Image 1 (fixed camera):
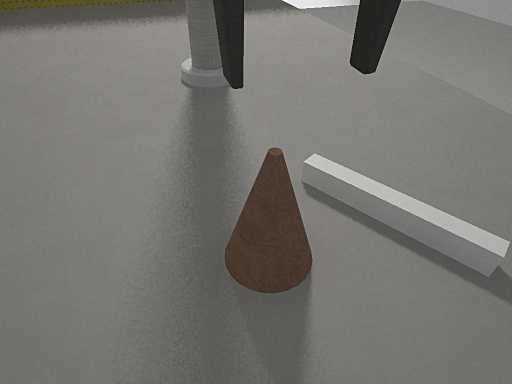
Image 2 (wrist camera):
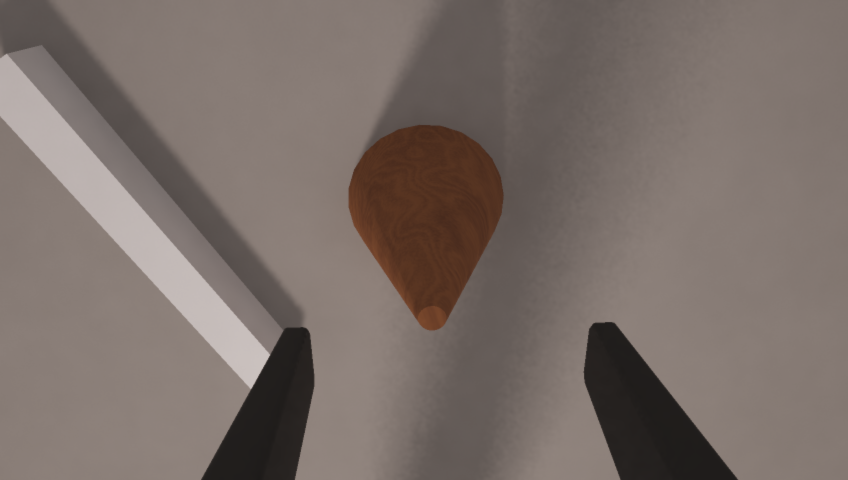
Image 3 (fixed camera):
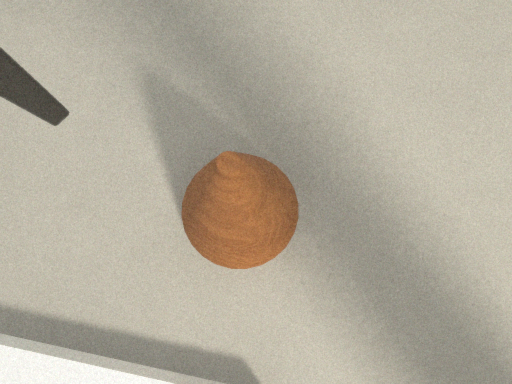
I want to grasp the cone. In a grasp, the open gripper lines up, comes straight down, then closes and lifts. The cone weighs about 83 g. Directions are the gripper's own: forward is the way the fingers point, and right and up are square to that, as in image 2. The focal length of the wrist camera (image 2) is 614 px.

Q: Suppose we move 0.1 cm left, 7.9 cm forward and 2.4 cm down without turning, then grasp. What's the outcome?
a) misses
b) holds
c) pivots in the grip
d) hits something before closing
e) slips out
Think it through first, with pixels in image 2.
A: Open fingertips: (349, 275) and (514, 273)
Their height above the table: 7.5 cm
Way in: clear.
The fingers overlap it by 2.2 cm from their tips.
Width at the pads: 2.1 cm
Once gripped, the pads press on it about 15° from head-on.
Weight: about 83 g
Center of mass: (427, 226), 0.3 cm horizontally from the middle of where it's gripped
The pads can hold that.
Answer: b

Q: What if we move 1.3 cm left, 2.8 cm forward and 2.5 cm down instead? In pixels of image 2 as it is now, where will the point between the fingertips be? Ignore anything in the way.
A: (392, 372)

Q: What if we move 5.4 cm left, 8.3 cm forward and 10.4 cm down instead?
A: (298, 449)

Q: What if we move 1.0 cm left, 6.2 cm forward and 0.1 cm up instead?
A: (402, 225)

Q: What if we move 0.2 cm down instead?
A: (449, 362)

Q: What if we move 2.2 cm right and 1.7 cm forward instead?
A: (542, 306)

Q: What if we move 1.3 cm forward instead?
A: (446, 318)

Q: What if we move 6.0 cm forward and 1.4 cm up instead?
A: (438, 185)

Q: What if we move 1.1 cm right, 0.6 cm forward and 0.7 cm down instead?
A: (497, 364)
